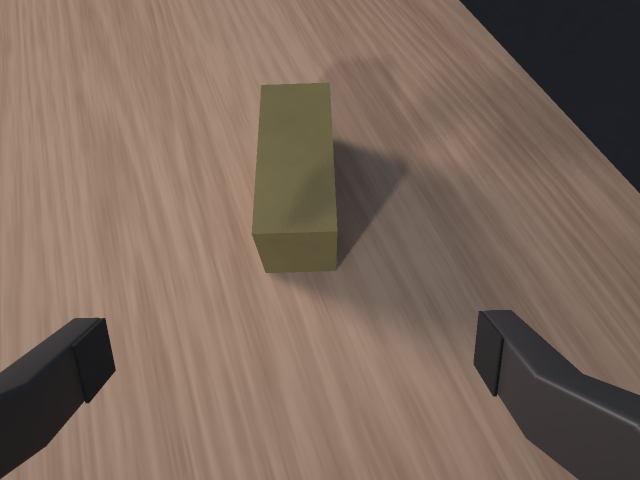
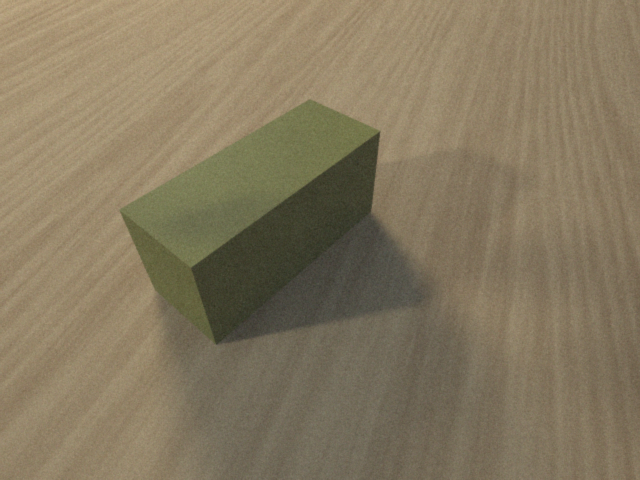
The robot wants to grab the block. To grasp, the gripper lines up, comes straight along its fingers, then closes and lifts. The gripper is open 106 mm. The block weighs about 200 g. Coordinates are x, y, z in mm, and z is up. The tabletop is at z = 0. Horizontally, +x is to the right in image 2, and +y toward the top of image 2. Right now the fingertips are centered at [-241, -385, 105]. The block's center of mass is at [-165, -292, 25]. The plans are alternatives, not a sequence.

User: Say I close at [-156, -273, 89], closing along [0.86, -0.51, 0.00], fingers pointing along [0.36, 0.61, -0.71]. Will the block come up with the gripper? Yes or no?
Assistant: No

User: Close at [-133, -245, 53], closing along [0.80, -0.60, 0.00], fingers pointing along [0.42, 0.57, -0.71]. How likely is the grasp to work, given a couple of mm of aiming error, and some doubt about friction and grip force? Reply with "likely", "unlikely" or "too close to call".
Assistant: likely

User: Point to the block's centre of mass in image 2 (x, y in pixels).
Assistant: [267, 210]

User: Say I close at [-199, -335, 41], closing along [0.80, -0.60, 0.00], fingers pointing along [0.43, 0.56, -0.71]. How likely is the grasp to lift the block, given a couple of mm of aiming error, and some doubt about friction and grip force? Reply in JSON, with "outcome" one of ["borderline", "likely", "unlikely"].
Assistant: {"outcome": "borderline"}

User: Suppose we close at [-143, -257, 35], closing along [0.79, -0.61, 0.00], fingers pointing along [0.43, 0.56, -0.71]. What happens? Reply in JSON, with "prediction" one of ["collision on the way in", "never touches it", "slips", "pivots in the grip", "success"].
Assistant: {"prediction": "success"}

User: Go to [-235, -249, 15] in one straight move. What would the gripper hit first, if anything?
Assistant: The block

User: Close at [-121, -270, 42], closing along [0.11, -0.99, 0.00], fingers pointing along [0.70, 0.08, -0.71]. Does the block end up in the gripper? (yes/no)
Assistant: no

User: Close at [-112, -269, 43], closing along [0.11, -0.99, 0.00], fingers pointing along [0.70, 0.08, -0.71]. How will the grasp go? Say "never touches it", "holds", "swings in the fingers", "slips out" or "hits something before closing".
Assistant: slips out

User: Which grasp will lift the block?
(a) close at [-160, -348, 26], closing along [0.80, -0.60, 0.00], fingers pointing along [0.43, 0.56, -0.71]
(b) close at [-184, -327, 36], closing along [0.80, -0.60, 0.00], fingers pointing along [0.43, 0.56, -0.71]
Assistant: (b)

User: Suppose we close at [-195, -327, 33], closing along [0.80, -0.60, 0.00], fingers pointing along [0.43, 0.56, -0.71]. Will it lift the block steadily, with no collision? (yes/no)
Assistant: yes

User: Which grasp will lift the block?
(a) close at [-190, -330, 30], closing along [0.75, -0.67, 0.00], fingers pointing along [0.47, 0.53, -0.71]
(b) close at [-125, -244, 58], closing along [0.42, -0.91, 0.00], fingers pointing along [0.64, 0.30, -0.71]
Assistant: (a)

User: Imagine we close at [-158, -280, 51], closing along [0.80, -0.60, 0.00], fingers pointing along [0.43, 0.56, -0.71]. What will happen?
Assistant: It's held firmly, and lifts cleanly.

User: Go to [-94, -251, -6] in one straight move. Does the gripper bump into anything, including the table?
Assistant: Yes.
